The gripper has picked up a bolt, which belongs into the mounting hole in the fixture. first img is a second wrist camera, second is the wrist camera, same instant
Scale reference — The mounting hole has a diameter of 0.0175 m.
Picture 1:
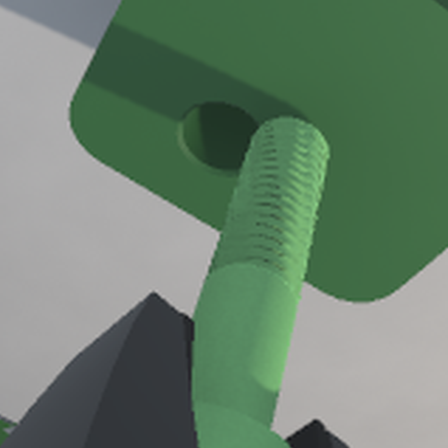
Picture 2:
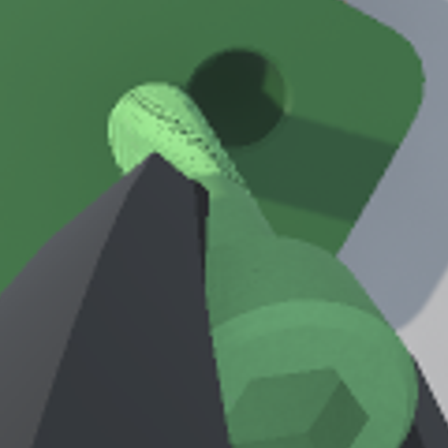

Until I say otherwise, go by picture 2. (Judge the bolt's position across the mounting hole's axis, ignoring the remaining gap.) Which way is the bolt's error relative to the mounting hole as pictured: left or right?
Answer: Left
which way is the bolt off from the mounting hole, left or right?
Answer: left
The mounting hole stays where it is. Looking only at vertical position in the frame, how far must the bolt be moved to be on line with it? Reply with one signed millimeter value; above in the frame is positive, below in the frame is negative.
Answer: +2.6 mm
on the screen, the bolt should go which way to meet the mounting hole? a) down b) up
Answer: b
